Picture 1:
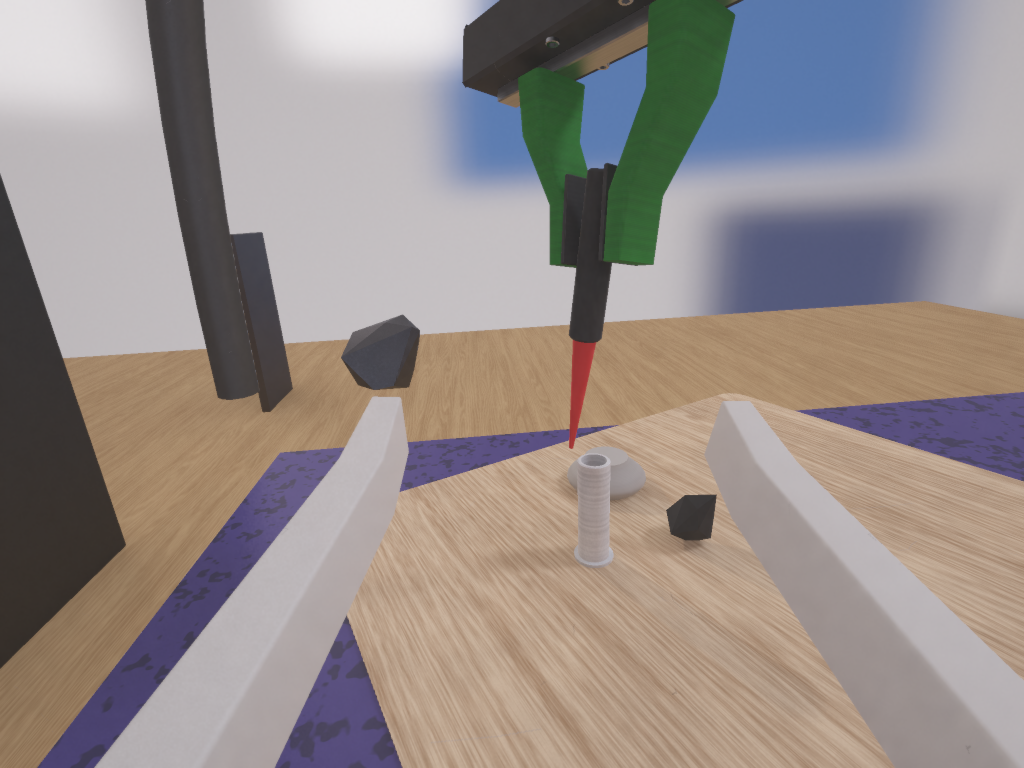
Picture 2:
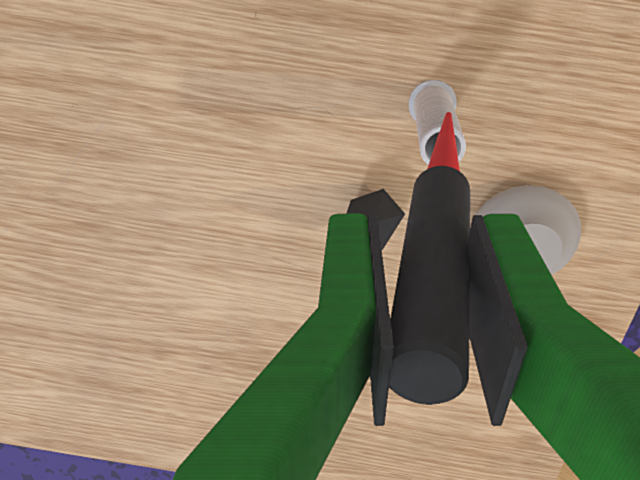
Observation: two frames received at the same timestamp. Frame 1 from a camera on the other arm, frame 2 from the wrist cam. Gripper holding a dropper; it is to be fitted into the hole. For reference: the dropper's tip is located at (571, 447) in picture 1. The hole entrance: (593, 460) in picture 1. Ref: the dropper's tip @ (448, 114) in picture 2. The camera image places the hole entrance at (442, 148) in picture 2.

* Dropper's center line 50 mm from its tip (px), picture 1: (585, 336)
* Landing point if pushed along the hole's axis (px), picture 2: (445, 104)
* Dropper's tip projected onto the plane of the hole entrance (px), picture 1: (571, 471)
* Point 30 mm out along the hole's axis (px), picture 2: (451, 185)
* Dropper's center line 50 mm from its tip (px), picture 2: (441, 191)
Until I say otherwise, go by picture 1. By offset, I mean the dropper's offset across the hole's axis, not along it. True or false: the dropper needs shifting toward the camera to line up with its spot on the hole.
False
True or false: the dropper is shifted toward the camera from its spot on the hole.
True
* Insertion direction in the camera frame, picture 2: [0.09, -0.49, 0.87]
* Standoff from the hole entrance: 11.3 mm
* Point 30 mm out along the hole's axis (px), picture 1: (594, 398)
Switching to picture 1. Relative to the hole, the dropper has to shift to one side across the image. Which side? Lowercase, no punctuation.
right
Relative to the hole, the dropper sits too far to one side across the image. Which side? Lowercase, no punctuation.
left
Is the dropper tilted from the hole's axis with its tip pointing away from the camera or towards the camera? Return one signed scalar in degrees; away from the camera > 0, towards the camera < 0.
3
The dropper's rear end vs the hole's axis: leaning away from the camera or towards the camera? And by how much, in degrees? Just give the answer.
Towards, 3°
